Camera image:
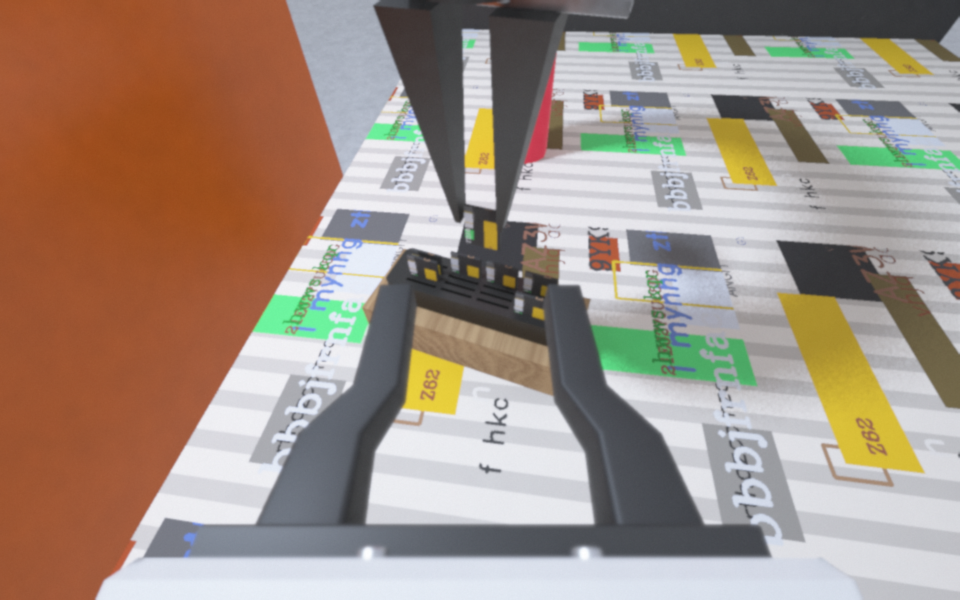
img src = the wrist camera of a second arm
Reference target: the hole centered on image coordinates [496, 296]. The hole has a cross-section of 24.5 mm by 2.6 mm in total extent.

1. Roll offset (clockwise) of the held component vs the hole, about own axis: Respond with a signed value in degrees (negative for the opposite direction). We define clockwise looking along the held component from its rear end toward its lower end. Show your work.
Across its lower end, its midline runs from [466, 242] to [500, 249]
Matched to the hole, that would run from [466, 241] to [500, 250]
So it's rolled about 2° counterclockwise
Final answer: -2
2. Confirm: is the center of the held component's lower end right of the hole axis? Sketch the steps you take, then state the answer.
Lower end at [483, 246], hole at [496, 296]
Gap along the axis ≈ 40.2 mm
Pushed straight in, it lands at [484, 285]
Its miss has a component of 11.6 px left
Scale that way ≈ 1.35 px/mm
Offset = 11.6 / 1.35 = 8.6 mm
Final answer: No
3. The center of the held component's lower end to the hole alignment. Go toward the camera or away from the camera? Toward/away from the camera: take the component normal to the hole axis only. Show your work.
Lower end at [483, 246], hole at [496, 296]
Gap along the axis ≈ 40.2 mm
Pushed straight in, it lands at [484, 285]
Its miss has a component of 11.3 px away from the camera
Scale that way ≈ 1.03 px/mm
Offset = 11.3 / 1.03 = 11.0 mm
Final answer: Toward
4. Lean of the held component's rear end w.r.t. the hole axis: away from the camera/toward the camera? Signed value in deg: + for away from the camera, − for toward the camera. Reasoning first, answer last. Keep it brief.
If it were straight, the held component would be seen about 46° from end-on
It's seen about 46° from end-on
Its rear end leans 46 - 46 = 0°
Final answer: 0
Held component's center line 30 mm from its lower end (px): [482, 210]
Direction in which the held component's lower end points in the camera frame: [0.03, 0.63, 0.78]
